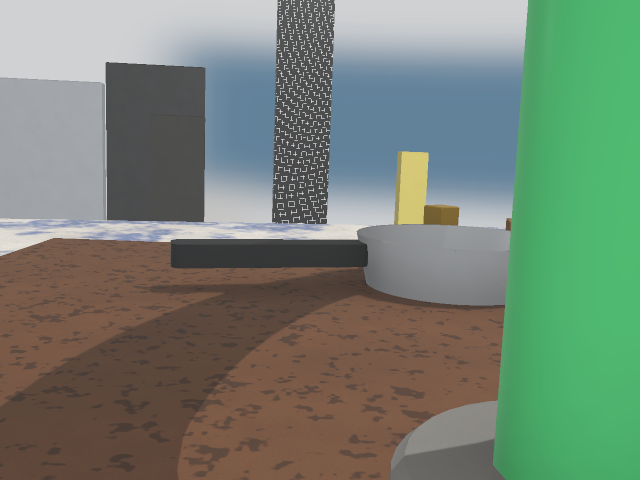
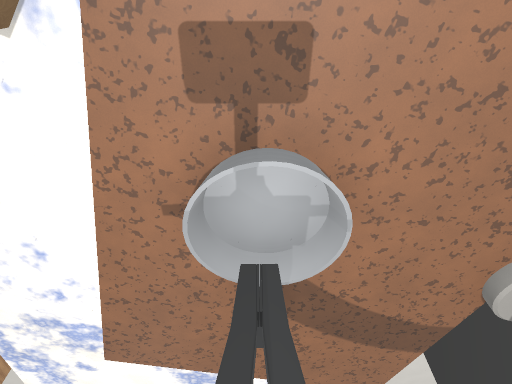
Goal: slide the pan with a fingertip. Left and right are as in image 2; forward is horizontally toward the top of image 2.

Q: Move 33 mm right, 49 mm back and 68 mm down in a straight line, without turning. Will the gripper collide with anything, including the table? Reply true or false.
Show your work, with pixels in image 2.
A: Path of the gripper's tip: [259, 271] to [306, 237]
Height above the table: 118 mm to 50 mm
Nothing is in the way.
Answer: false
